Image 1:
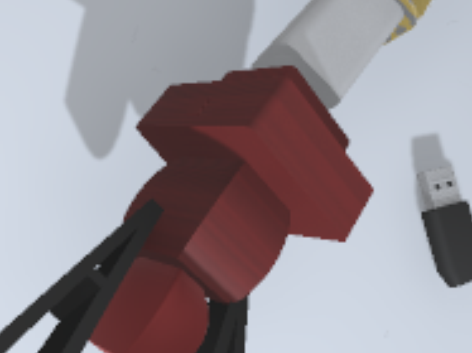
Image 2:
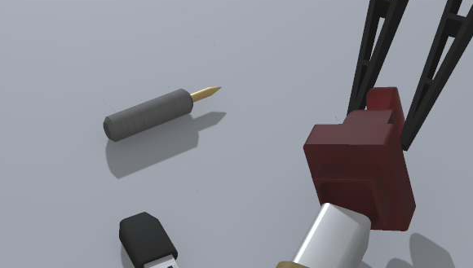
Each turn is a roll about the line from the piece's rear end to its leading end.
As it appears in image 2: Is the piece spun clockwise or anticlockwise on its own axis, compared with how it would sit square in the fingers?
anticlockwise
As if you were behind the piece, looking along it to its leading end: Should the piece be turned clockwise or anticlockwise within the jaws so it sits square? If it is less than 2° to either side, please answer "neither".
anticlockwise
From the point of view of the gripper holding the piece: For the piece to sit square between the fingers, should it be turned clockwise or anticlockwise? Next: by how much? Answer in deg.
anticlockwise, 19°
